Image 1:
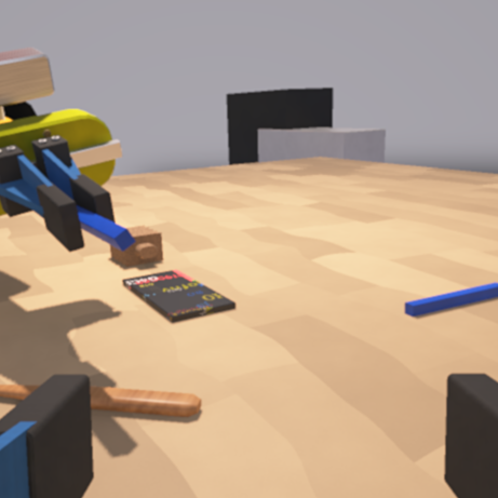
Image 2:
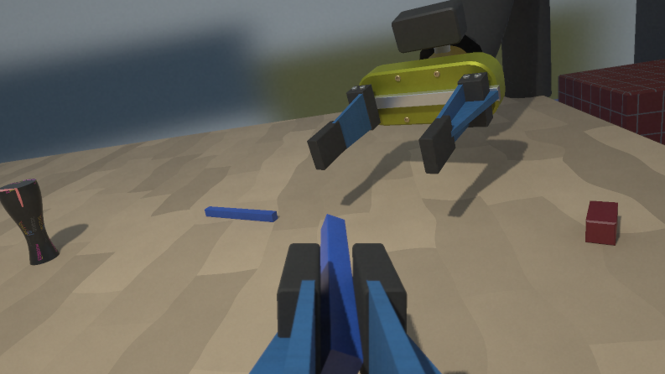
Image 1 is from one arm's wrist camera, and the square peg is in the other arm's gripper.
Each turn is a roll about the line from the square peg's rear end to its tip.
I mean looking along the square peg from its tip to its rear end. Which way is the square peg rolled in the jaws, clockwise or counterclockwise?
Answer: Counterclockwise

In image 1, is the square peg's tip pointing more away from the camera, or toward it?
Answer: Toward

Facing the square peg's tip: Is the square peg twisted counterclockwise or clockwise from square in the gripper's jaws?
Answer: Counterclockwise

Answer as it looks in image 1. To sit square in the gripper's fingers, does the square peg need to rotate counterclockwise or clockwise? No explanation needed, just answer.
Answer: Clockwise

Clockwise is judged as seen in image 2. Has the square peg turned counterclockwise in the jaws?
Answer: No
